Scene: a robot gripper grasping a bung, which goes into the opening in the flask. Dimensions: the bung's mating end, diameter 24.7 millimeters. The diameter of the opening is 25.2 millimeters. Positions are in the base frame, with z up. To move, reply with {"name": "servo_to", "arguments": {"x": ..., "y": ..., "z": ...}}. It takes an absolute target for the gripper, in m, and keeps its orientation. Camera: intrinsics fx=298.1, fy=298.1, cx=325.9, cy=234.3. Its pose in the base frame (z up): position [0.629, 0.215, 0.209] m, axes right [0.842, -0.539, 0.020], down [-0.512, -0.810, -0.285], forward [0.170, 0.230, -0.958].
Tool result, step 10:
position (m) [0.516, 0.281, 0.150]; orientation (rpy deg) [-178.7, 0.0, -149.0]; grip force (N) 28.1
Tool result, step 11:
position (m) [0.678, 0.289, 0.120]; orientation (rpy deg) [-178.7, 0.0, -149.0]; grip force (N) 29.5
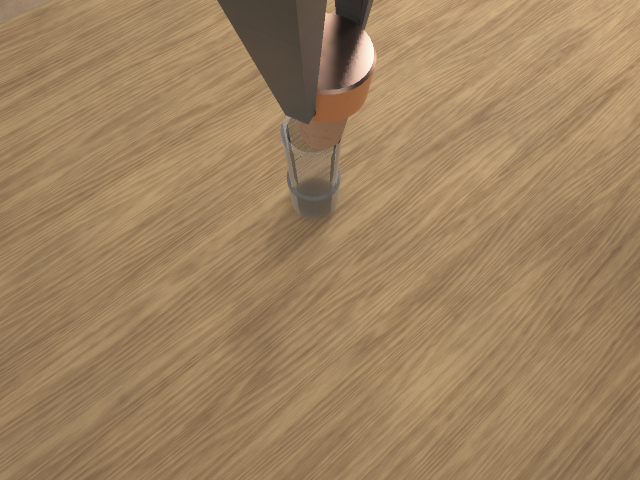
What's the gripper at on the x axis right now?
0.678 m
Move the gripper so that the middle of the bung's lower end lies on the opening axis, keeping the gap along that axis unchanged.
{"name": "servo_to", "arguments": {"x": 0.675, "y": 0.293, "z": 0.120}}
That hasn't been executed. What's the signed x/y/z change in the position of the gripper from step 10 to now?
[0.162, 0.008, -0.030]
